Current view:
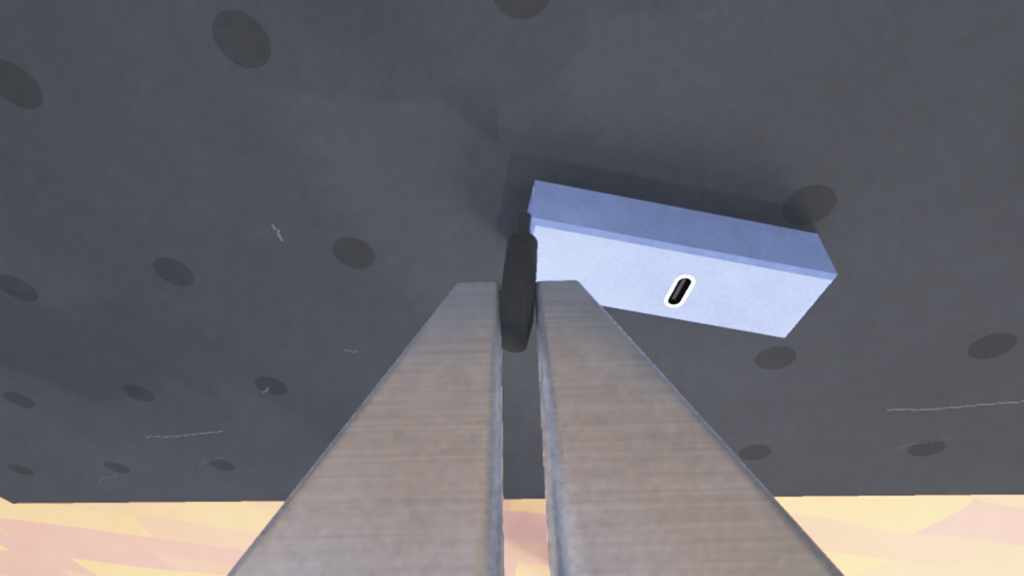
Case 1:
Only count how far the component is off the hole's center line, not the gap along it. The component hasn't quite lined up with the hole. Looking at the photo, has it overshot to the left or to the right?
It has overshot to the left.
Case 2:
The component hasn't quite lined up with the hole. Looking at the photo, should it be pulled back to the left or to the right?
It should be pulled back to the right.
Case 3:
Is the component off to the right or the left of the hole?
It's off to the left.
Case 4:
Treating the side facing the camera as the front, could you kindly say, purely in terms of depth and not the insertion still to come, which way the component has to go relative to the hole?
Toward the back
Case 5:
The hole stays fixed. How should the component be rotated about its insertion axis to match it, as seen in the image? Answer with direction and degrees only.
clockwise 10 degrees
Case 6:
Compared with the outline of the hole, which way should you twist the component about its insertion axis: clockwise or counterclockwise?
Twist it clockwise.
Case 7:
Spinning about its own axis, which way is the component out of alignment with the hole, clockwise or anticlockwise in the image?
It's out anticlockwise.
